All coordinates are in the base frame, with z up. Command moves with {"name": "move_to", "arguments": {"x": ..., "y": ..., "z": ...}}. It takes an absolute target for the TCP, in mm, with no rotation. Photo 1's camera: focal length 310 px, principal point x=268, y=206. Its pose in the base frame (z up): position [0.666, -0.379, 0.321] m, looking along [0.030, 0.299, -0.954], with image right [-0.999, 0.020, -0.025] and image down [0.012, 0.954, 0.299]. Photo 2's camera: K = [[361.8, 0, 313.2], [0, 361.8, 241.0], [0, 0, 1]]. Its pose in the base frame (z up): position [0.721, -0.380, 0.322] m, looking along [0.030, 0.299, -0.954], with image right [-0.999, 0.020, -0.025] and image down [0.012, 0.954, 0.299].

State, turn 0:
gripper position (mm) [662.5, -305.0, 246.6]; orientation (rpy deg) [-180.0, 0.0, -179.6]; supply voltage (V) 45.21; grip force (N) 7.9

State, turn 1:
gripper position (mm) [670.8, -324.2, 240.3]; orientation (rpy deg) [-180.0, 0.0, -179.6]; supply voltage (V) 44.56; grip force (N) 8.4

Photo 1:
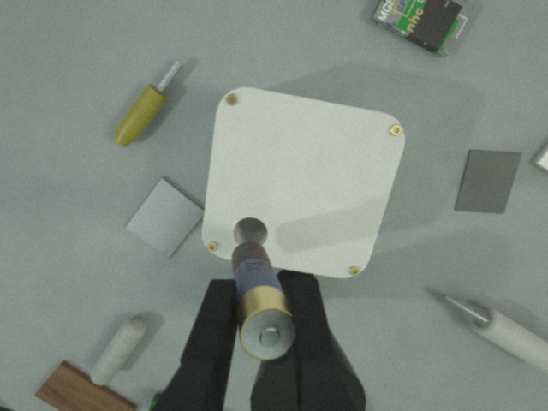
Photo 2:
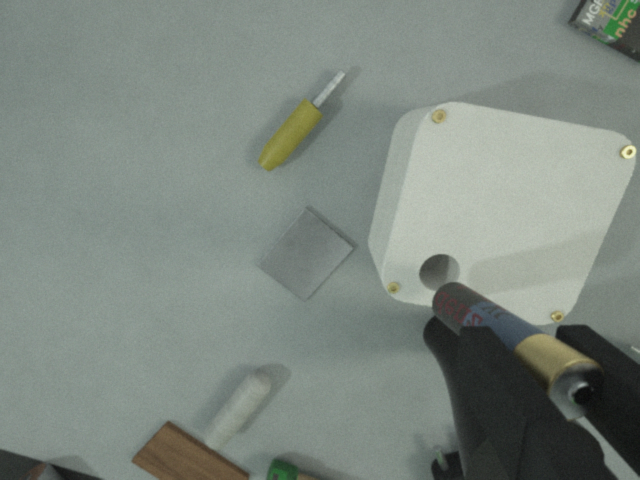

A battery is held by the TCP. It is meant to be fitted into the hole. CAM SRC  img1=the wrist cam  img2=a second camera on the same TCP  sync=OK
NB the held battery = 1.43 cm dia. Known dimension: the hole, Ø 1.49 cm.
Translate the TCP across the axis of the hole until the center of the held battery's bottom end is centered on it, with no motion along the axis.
{"name": "move_to", "arguments": {"x": 671.2, "y": -329.4, "z": 240.3}}

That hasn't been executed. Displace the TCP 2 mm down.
{"name": "move_to", "arguments": {"x": 670.8, "y": -324.2, "z": 238.3}}

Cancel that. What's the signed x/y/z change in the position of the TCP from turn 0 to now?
[8.3, -19.2, -6.3]
